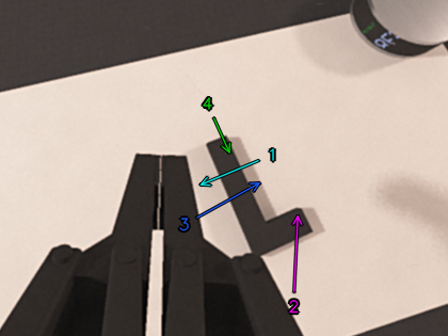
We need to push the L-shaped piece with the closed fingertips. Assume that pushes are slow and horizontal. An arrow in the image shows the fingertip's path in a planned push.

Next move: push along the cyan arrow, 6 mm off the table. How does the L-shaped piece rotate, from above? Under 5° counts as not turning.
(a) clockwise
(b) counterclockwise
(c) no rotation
b
